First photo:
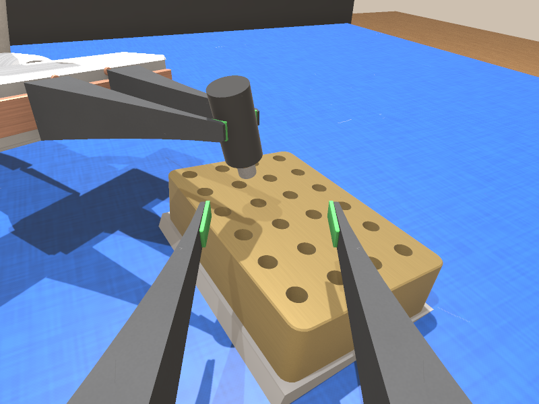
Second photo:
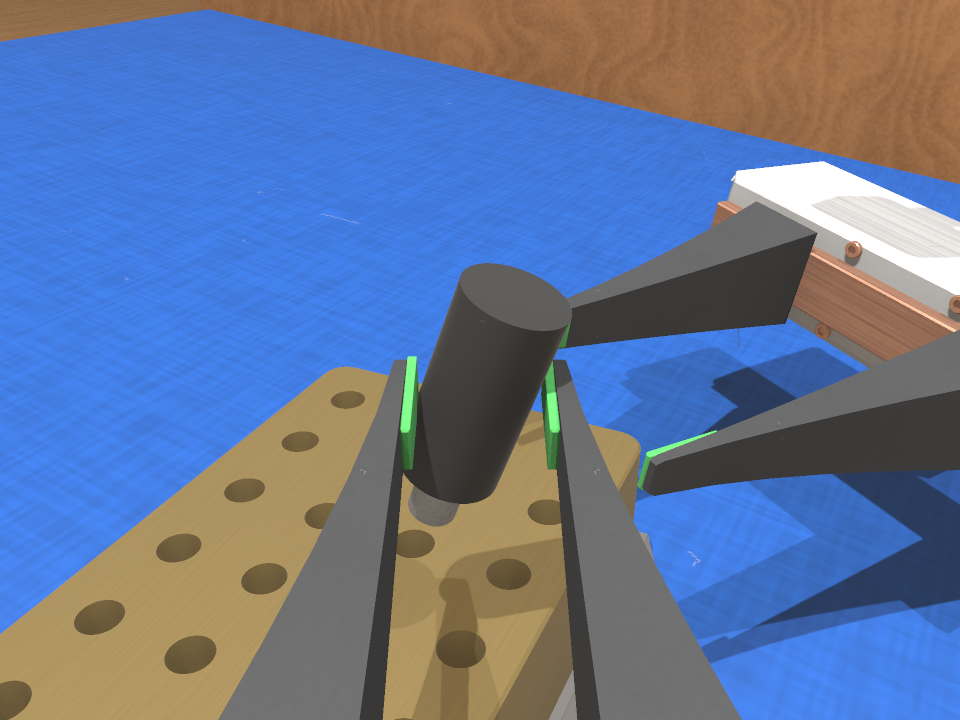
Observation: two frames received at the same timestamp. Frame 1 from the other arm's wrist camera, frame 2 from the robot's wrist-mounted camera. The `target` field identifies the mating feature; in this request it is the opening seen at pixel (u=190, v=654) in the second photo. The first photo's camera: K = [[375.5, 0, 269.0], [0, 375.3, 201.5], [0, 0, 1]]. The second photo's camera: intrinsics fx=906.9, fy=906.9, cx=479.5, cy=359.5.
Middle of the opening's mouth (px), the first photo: [270, 178]
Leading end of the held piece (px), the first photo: [247, 173]
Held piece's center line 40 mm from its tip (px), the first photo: [232, 105]
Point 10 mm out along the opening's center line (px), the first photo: [271, 164]
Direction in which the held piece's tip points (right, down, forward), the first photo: [0.13, 0.71, 0.69]
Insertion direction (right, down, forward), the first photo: [-0.11, 0.85, 0.52]
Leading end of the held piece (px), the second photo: [431, 509]
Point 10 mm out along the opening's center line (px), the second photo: [182, 615]
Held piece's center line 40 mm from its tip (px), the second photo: [498, 341]
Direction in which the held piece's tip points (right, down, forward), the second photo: [-0.31, 0.79, 0.53]
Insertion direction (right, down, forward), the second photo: [0.00, 0.88, 0.48]
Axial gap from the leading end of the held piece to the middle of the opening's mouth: 26 mm
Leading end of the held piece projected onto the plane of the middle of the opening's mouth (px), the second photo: [434, 609]
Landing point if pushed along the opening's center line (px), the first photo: [244, 214]
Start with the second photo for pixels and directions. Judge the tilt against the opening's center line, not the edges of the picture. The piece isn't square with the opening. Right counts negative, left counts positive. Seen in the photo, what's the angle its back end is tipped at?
-16°
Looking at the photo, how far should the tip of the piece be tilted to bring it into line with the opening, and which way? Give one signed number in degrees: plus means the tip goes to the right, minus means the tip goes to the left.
16°
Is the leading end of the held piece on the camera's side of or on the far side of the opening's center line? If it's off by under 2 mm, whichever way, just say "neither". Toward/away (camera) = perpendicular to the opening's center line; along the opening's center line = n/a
neither
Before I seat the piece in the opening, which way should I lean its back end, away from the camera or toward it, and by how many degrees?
Away from the camera, by 10 degrees.
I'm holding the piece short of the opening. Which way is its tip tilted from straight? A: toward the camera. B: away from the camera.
B
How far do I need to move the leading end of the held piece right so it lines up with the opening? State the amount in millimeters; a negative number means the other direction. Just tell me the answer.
-48
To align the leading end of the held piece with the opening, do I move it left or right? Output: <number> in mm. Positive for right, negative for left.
-48
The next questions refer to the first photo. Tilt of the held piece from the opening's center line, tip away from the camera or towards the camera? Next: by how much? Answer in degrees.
Away, 13°
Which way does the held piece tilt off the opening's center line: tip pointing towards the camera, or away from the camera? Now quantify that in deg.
Away, 13°
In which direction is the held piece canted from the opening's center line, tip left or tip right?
Right
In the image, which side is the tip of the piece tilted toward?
Right
